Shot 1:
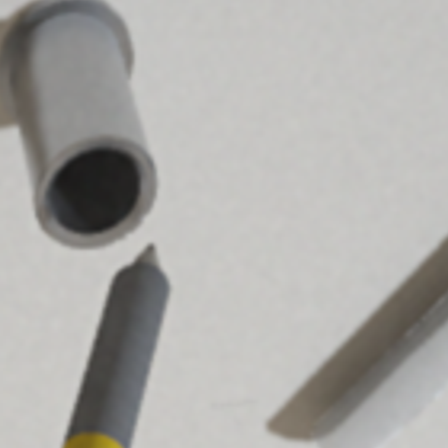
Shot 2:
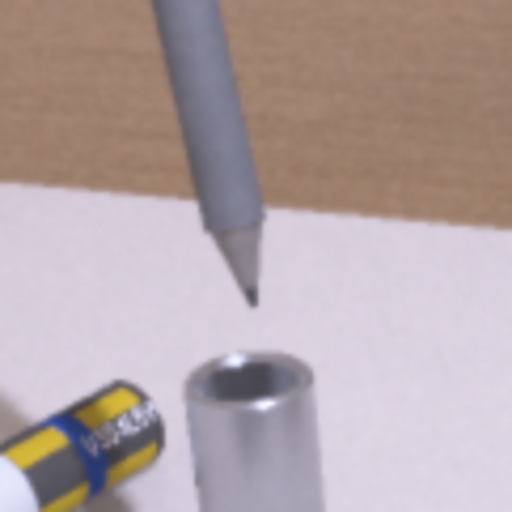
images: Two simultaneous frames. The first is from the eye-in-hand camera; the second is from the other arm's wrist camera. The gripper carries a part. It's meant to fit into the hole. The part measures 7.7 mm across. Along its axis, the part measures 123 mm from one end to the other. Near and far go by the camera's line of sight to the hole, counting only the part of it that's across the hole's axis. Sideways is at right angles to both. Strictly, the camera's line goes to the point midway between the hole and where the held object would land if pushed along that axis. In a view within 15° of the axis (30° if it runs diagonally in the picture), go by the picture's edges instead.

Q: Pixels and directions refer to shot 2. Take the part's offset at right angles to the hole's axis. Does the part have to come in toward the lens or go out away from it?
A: out
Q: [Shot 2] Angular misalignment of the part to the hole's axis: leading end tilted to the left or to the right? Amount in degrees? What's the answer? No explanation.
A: 7 degrees right
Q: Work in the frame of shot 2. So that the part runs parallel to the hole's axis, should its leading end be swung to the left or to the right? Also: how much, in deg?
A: 7 degrees left
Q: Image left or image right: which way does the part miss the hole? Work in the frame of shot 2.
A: Image right
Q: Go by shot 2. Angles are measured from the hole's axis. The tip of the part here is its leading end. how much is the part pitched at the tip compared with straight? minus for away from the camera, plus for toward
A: +16°
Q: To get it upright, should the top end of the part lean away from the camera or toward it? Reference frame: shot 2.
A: toward
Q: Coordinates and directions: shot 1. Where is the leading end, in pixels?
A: [151, 245]
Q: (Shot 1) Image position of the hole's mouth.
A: [95, 196]
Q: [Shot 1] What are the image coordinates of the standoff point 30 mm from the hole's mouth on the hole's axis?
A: [127, 327]
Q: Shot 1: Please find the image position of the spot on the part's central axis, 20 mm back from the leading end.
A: [126, 336]
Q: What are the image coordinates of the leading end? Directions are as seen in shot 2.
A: [254, 307]
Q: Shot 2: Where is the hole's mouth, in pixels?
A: [248, 377]
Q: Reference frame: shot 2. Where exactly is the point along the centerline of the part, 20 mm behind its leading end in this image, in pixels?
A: [216, 140]
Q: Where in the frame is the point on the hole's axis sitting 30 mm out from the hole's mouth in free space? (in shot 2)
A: [223, 145]
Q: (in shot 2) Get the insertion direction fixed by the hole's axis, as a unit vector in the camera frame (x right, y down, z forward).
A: [0.06, 0.84, 0.53]
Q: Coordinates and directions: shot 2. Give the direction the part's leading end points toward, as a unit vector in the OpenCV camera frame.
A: [0.21, 0.94, 0.28]
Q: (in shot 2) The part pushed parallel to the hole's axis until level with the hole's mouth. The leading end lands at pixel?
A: [263, 395]
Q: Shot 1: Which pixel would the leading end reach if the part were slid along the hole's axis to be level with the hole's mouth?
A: [138, 198]
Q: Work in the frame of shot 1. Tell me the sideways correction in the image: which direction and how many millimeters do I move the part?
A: Left, 5.3 mm
